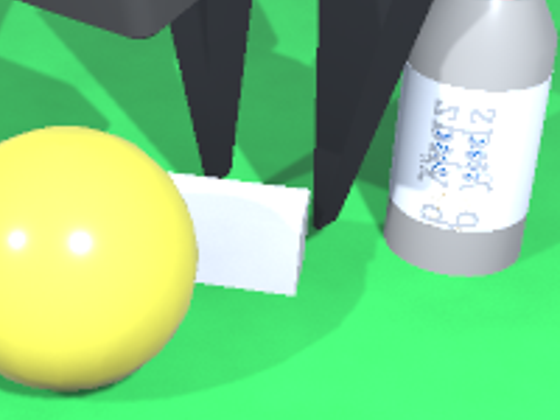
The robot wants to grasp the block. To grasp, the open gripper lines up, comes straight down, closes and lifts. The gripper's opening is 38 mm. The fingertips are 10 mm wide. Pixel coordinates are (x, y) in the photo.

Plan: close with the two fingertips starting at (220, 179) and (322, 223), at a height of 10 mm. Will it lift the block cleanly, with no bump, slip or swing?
No.
